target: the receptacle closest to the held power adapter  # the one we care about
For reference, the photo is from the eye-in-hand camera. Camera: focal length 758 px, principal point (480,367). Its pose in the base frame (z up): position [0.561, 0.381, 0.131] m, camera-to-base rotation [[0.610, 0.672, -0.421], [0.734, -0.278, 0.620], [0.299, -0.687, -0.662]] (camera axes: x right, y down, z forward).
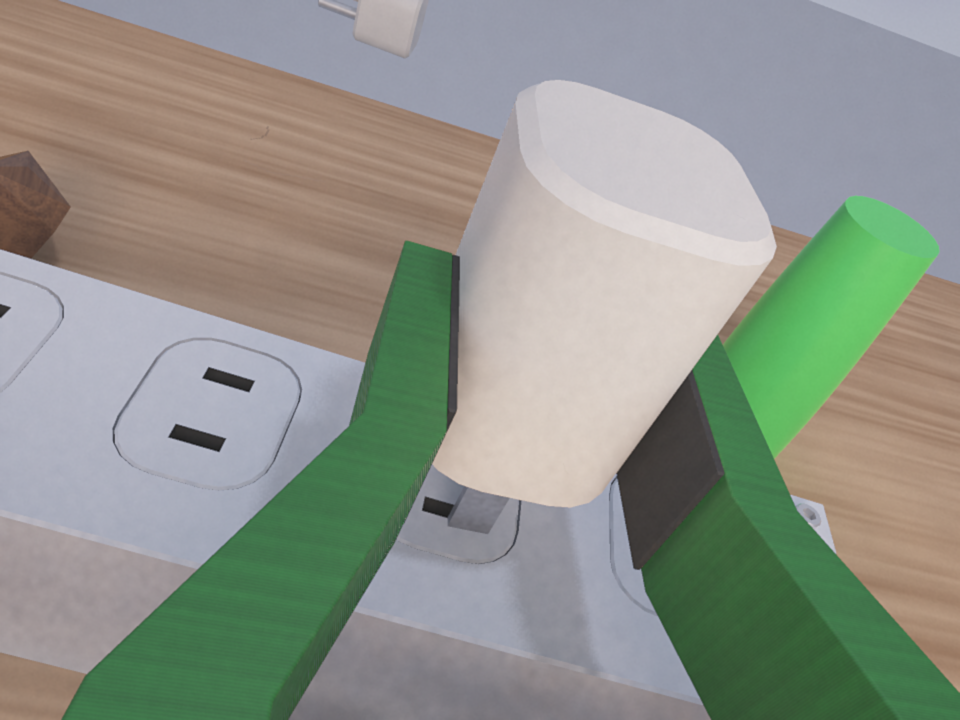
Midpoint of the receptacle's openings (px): (453,478)
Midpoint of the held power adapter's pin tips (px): (467,493)
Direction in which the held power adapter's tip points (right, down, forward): [-0.33, 0.70, 0.64]
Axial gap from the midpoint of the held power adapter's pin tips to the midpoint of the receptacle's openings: 2 mm
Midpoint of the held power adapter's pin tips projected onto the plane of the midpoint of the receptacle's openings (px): (463,500)
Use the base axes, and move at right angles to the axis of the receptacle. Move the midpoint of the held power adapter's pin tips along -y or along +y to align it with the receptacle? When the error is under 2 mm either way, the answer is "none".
none
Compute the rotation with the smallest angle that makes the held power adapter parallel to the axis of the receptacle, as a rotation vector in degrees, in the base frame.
[2, 0, 0]
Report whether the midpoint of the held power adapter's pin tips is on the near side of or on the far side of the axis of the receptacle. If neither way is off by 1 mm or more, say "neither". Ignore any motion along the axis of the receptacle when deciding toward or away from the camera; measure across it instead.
Near side
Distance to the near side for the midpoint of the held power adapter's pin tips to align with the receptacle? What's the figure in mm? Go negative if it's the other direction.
-3
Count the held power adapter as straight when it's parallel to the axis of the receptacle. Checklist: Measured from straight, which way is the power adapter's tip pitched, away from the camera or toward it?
The tip is pitched 2° toward the camera.
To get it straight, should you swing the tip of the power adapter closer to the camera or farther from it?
farther
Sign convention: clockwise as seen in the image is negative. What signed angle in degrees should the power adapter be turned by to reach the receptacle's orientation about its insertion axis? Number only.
-7
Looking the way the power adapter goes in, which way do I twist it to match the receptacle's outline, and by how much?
Clockwise, 7°
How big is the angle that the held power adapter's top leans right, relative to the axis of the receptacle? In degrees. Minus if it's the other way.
1
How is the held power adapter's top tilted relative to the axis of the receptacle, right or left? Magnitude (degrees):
Right, 1°
